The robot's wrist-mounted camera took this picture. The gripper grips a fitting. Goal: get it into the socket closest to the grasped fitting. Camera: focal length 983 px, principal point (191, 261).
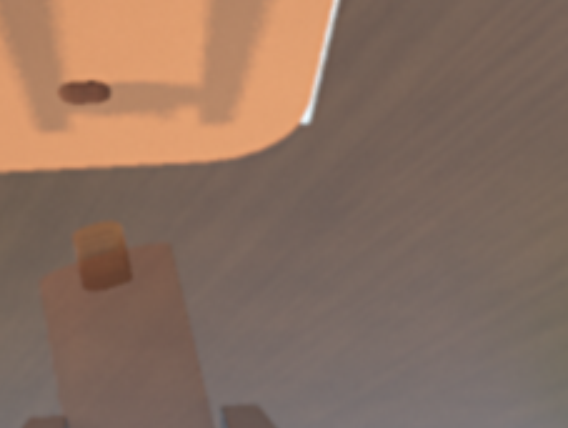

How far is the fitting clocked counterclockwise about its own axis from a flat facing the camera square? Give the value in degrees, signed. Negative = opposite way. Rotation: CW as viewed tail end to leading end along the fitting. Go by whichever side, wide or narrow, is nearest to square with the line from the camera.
+11

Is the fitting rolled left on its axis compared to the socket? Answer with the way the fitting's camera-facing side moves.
yes

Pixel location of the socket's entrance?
(84, 92)

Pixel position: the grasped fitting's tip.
(97, 231)

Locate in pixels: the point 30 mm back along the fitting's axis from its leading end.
(135, 416)

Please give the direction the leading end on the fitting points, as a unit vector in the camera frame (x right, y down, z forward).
[-0.22, -0.89, 0.41]

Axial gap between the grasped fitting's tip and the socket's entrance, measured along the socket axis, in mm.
25.8 mm

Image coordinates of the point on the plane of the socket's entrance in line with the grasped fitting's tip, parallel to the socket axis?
(92, 92)

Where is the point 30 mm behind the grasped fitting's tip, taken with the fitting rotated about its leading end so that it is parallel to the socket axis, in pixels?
(103, 420)

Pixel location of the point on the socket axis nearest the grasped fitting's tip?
(88, 232)

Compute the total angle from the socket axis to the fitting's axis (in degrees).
9 degrees
